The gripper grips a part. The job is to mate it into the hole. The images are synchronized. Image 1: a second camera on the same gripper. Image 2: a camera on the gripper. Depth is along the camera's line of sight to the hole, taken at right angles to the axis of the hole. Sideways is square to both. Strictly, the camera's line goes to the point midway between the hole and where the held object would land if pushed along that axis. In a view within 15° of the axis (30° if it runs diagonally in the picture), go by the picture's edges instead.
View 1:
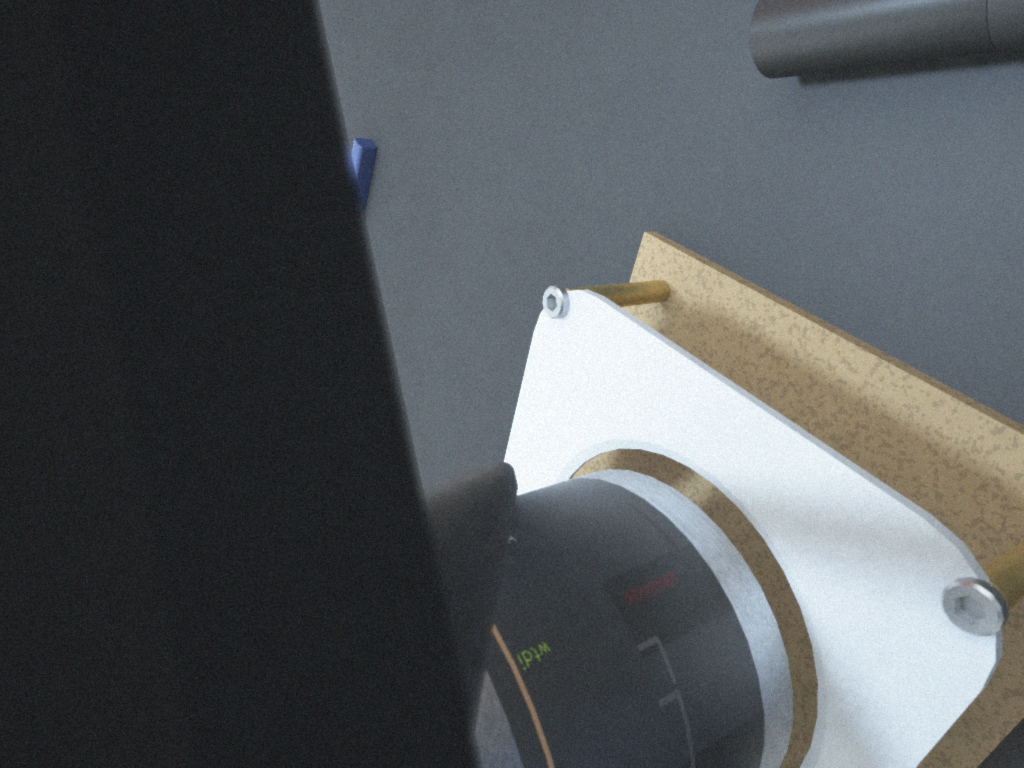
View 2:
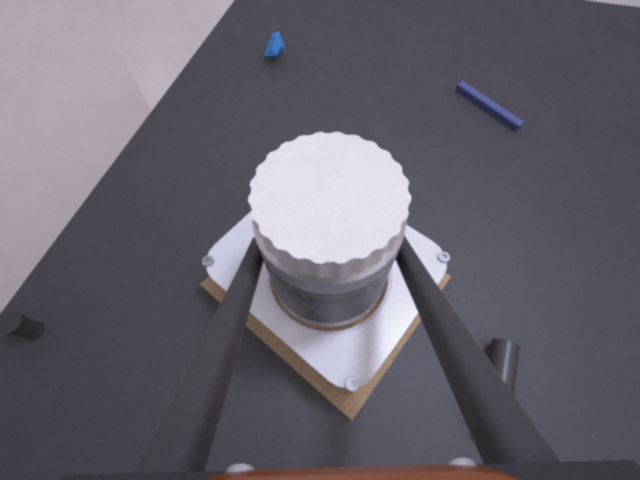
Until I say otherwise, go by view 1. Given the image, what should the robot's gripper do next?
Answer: It's lined up and straight, so slide it straight in.
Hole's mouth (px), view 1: [652, 619]
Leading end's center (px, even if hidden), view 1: [652, 624]
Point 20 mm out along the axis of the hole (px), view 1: [570, 659]
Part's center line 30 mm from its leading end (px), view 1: [521, 691]
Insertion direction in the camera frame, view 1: [0.81, -0.15, 0.56]
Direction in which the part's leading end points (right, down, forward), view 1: [0.81, -0.15, 0.56]
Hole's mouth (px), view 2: [328, 270]
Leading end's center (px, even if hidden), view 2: [328, 272]
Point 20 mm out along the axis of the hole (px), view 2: [329, 254]
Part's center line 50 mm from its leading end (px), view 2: [328, 223]
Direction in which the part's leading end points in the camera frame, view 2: [0.02, 0.48, 0.88]
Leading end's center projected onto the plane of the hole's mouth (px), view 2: [328, 273]
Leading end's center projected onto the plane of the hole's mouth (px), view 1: [658, 621]
